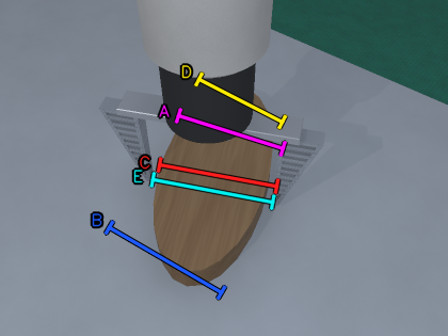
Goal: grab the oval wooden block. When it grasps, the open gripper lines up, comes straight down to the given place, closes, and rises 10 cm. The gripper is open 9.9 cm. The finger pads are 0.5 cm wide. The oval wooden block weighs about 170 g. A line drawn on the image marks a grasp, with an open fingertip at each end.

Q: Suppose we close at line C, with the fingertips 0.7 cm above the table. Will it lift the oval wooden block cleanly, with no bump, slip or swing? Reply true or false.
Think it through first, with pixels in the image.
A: Open fingertips: [159, 164] and [276, 186]
Way in: clear.
The fingers overlap it by 1.4 cm from their tips.
Width at the pads: 8.5 cm
Once gripped, the pads press on it head-on.
Weight: about 170 g
Center of mass: [216, 171], 0.3 cm horizontally from the middle of where it's gripped
The pads can hold that.
Answer: true
